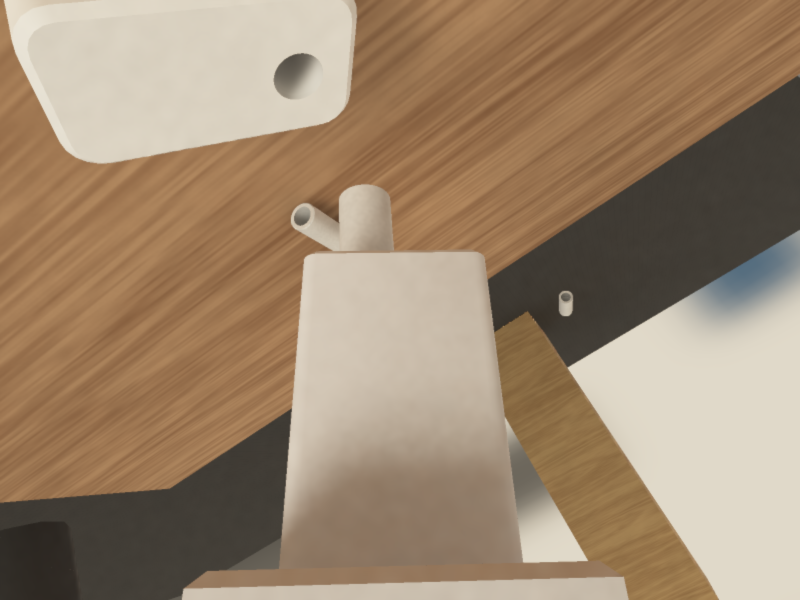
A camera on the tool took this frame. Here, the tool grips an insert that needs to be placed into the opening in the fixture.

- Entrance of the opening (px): (298, 77)
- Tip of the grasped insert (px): (364, 201)
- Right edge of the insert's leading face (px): (389, 195)
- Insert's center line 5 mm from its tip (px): (365, 228)
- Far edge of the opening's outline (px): (309, 95)
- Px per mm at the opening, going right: 6.1
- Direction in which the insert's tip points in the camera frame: [-0.07, -0.89, 0.46]
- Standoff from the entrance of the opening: 2.40 cm
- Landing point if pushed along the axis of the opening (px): (309, 102)
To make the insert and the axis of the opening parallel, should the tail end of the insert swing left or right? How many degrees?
21 deg right
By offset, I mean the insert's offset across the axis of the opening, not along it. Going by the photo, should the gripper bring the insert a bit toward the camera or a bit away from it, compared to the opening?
A bit toward the camera, 5.5 mm.
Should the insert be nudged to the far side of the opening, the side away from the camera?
No
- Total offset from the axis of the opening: 0.55 cm
